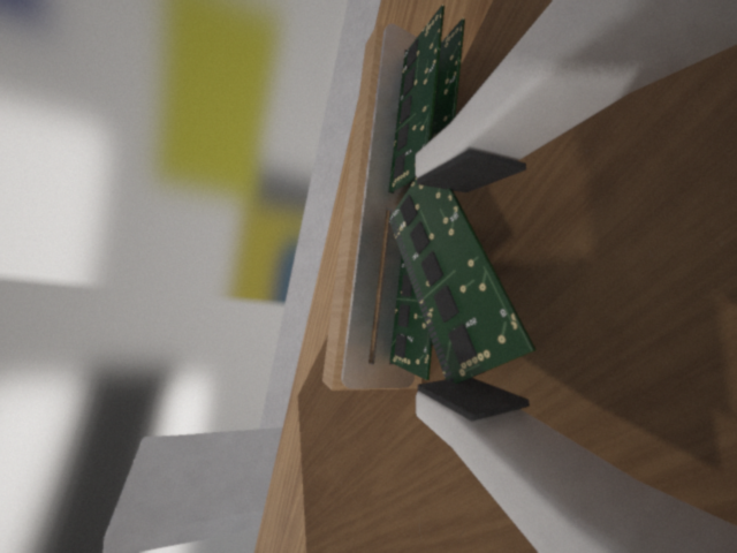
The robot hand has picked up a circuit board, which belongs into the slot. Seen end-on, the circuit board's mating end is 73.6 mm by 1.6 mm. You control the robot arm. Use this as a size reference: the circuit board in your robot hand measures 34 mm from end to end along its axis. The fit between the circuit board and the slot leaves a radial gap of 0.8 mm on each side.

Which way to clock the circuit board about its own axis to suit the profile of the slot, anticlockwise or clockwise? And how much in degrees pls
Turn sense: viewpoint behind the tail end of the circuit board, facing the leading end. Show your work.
Across its leading end, its midline runs from [391, 221] to [447, 382]
Matched to the slot, that would run from [399, 223] to [436, 383]
So it's rolled about 7° anticlockwise
So: clockwise, 7 degrees
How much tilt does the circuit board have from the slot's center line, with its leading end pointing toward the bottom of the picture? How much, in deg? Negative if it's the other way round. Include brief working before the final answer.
Leading end at [415, 290]
30 mm back along its center line: [464, 242]
If it were straight, that would be at [472, 292]
The difference has a component of 50.6 px toward the top of the picture
At about 3.25 px/mm, that's 50.6 / 3.25 = 15.6 mm
Its tail end leans asin(15.6 / 30) = 31° that way, so its leading end points toward the bottom of the picture
So: 31
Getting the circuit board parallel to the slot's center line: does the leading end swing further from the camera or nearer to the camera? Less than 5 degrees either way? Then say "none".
none
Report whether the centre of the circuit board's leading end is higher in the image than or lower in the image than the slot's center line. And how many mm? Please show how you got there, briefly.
Leading end at [415, 290], slot at [380, 284]
Gap along the axis ≈ 29.4 mm
Pushed straight in, it lands at [380, 289]
Its miss has a component of 4.3 px toward the bottom of the picture
Scale that way ≈ 2.09 px/mm
Offset = 4.3 / 2.09 = 2.1 mm
So: lower, 2.1 mm
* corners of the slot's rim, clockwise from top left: [386, 207], [392, 209], [374, 364], [368, 364]
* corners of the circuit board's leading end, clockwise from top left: [389, 221], [392, 222], [449, 382], [445, 382]
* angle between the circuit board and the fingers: 31 degrees
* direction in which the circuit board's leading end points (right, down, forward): [-0.41, 0.53, 0.74]
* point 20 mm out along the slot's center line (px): [402, 284]
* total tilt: 31 degrees
